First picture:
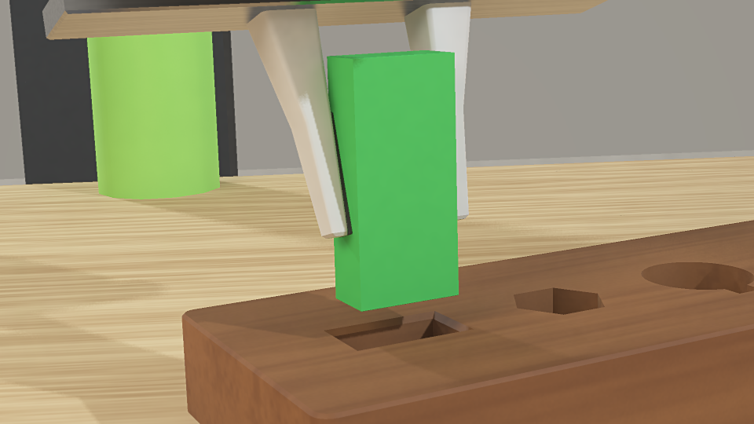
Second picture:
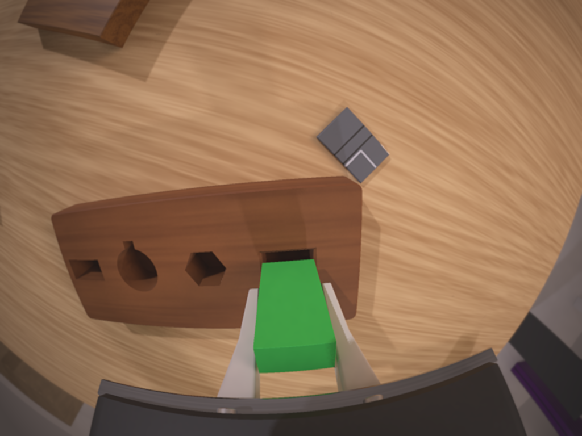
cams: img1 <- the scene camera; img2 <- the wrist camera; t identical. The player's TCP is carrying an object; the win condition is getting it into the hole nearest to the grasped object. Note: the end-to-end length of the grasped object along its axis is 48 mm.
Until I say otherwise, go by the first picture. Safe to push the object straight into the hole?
Yes. It's lined up and straight, so slide it straight in.
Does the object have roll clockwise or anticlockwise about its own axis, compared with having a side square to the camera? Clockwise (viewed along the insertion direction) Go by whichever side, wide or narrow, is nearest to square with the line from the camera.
Anticlockwise
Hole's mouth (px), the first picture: (398, 329)
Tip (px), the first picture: (397, 296)
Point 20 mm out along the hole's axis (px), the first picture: (395, 232)
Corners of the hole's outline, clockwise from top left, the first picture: (331, 331), (432, 313), (465, 328), (360, 348)
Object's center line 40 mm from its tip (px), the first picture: (391, 96)
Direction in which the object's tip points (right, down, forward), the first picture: [0.03, 0.98, 0.19]
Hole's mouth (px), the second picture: (288, 264)
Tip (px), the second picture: (289, 272)
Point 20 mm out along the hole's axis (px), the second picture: (290, 289)
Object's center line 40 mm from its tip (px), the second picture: (294, 339)
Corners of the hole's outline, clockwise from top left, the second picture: (261, 253), (313, 249), (314, 274), (264, 278)
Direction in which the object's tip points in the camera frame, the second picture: [-0.05, -0.31, 0.95]
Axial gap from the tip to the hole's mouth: 6.8 mm
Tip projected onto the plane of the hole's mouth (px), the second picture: (288, 265)
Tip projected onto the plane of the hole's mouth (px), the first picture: (398, 329)
